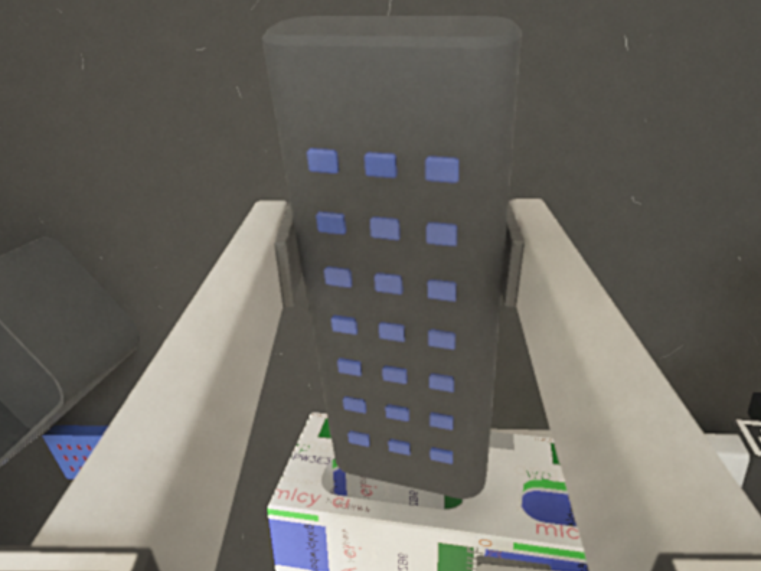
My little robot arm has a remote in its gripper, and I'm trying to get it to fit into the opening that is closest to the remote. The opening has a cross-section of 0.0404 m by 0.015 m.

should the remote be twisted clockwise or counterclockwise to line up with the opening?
counterclockwise

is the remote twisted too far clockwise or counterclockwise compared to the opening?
clockwise

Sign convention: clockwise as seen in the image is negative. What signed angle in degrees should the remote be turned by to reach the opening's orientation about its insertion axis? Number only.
6

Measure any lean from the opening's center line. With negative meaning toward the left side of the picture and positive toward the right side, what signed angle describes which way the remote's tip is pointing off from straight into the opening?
+2°

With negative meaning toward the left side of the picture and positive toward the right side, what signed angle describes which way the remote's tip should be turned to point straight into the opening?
-2°

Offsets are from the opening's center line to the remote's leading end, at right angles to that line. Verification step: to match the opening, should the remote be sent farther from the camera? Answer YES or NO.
YES

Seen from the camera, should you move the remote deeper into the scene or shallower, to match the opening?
Deeper

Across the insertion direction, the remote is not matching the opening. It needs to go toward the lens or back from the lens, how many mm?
Back from the lens, 6 mm.

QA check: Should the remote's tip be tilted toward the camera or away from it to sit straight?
The tip should be tilted 11° toward the camera.

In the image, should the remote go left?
Yes

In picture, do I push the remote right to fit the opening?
No

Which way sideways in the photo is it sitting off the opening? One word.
right

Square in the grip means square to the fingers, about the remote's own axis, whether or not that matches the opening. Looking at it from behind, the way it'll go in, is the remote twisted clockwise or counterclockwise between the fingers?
clockwise

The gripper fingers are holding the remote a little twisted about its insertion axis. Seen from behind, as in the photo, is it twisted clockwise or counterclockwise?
Clockwise

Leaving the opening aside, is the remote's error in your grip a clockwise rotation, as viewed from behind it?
Yes
